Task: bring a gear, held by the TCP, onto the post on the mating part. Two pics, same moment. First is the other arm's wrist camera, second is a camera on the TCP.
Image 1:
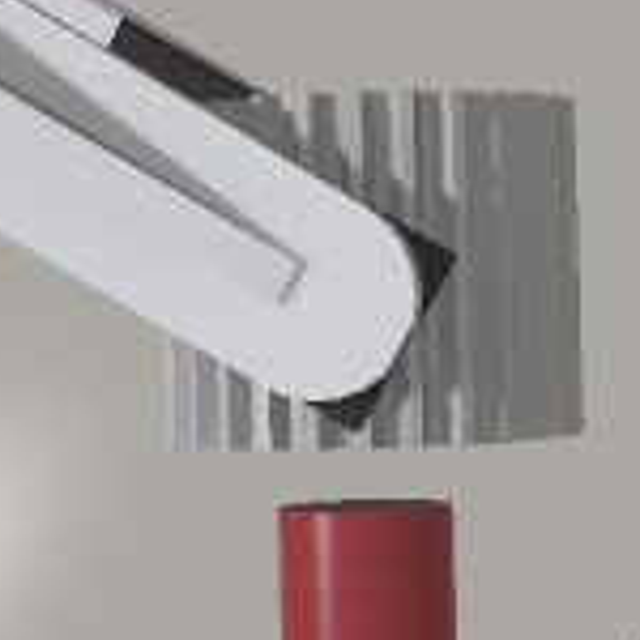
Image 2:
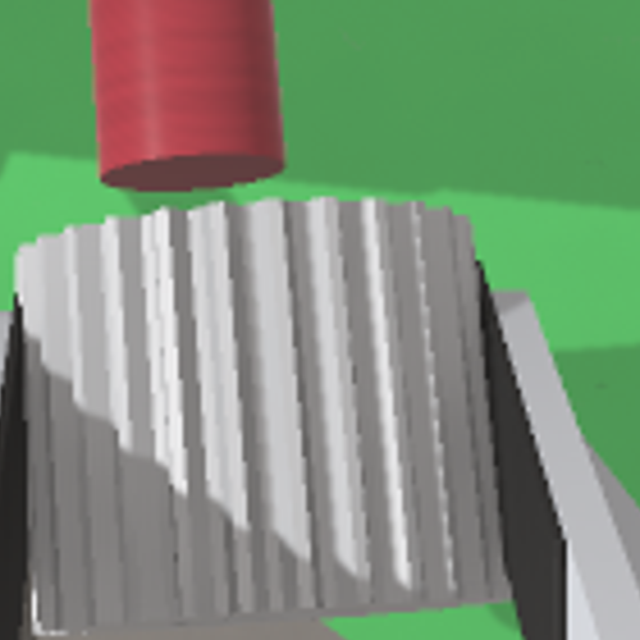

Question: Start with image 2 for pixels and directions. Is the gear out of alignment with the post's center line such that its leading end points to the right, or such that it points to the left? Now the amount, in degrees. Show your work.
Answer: Leading end at [243, 241]
20 mm back along its center line: [268, 567]
If it were straight, that would be at [268, 567]
The difference has a component of 0.0 px to the right
At about 16.36 px/mm, that's 0.0 / 16.36 = 0.0 mm
Its tail end leans asin(0.0 / 20) = 0° that way
Answer: 0°
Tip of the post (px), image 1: [365, 506]
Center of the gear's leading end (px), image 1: [375, 436]
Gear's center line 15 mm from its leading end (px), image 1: [369, 221]
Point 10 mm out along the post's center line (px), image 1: [361, 360]
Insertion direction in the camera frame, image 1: [0.03, 1.00, -0.01]
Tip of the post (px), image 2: [192, 173]
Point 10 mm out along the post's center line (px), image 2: [204, 330]
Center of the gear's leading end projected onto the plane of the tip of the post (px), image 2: [237, 170]
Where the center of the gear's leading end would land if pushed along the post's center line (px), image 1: [377, 502]
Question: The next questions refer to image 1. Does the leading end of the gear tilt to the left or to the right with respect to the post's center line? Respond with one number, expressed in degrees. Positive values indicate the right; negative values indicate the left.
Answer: 0
